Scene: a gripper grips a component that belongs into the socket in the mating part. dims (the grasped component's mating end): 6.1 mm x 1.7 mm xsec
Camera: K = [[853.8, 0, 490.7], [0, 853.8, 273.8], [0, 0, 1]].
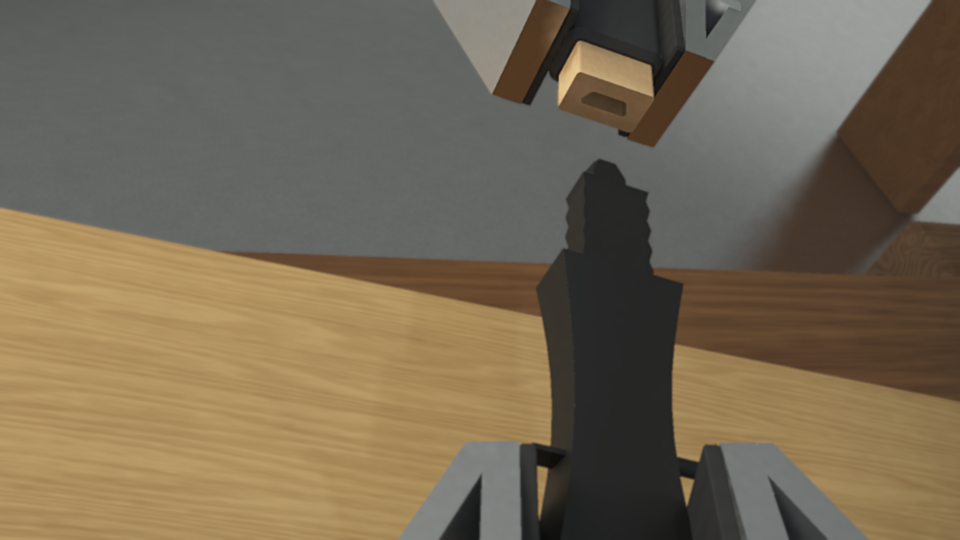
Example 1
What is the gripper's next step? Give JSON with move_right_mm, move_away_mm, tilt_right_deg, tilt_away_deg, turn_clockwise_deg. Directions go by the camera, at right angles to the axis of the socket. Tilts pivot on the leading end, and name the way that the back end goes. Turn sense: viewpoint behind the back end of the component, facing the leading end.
{"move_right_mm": 0.1, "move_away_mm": -0.3, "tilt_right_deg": 0, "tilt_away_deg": 0, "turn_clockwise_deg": 0}
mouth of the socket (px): (605, 103)
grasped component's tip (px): (606, 163)
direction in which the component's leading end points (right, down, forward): [0.07, -0.78, 0.62]

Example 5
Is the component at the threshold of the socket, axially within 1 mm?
no
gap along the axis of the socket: 11 mm
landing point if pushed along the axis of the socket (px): (604, 104)
